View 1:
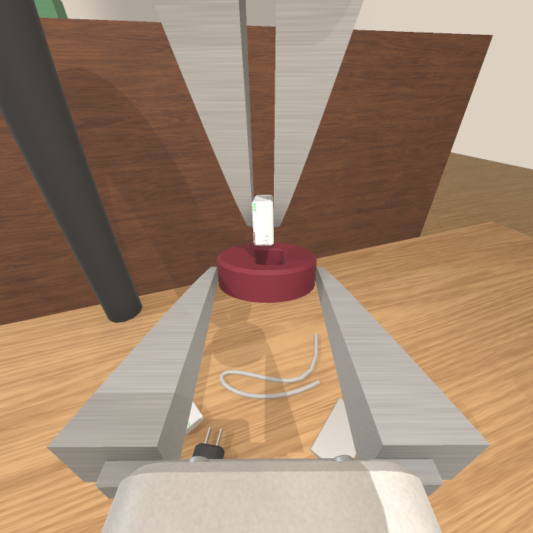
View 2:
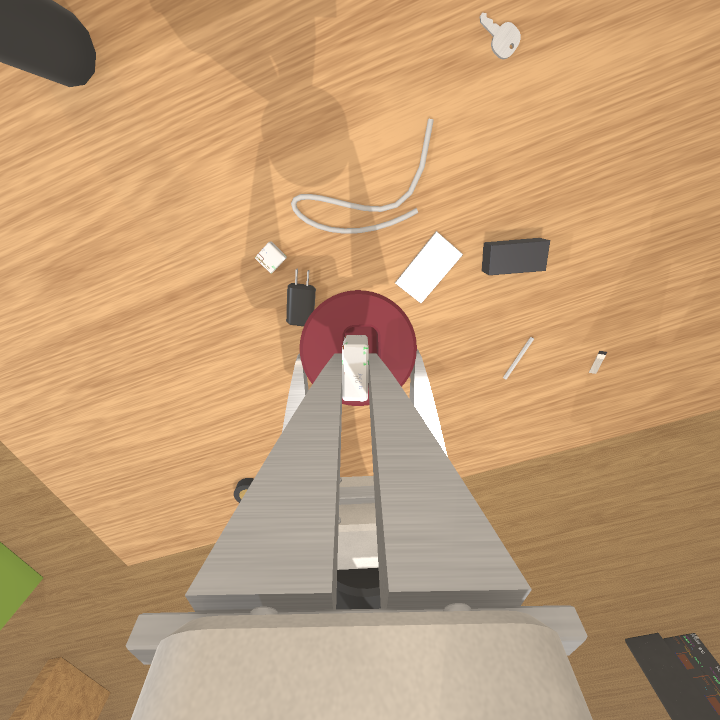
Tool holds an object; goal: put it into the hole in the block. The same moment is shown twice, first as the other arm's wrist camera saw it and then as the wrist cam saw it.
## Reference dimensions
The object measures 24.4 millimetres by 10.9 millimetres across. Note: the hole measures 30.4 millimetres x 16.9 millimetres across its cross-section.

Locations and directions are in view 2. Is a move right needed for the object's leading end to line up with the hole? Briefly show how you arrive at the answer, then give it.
Leading end at (356, 359), hole at (362, 357)
Gap along the axis ≈ 9.8 mm
Pushed straight in, it lands at (355, 356)
Its miss has a component of 6.2 px left
Scale that way ≈ 1.98 px/mm
Offset = 6.2 / 1.98 = 3.1 mm
So: yes

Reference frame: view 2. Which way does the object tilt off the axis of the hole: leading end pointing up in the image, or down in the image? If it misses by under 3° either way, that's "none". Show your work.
Leading end at (356, 359)
20 mm back along its center line: (355, 371)
If it were straight, that would be at (356, 368)
The difference has a component of 3.2 px down in the image
At about 2.33 px/mm, that's 3.2 / 2.33 = 1.4 mm
Its rear end leans asin(1.4 / 20) = 4° that way, so its leading end points up in the image
So: up

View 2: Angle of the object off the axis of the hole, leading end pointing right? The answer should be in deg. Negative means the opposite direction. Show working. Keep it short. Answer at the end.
Leading end at (356, 359)
20 mm back along its center line: (355, 371)
If it were straight, that would be at (356, 368)
The difference has a component of 1.4 px left
At about 2.38 px/mm, that's 1.4 / 2.38 = 0.6 mm
Its rear end leans asin(0.6 / 20) = 2° that way, so its leading end points right
So: 2

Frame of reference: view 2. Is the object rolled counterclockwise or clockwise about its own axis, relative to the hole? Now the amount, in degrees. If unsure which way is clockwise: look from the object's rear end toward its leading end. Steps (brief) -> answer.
Across its leading end, its midline runs from (346, 359) to (365, 359)
Matched to the hole, that would run from (346, 360) to (365, 359)
So it's rolled about 2° clockwise
So: 2° clockwise
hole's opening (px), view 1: (269, 255)
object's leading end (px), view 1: (264, 239)
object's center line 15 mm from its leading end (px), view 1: (263, 213)
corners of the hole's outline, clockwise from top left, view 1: (256, 248), (282, 248), (286, 264), (254, 264)
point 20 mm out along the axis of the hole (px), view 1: (270, 222)
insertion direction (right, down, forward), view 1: [0.00, 0.94, 0.34]
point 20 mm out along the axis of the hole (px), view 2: (363, 364)
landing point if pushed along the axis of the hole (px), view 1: (264, 255)

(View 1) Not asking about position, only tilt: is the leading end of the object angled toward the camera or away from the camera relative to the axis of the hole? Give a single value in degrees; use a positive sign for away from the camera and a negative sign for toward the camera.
4

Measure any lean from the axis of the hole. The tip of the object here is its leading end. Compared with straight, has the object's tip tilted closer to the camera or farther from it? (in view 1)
Farther from the camera.
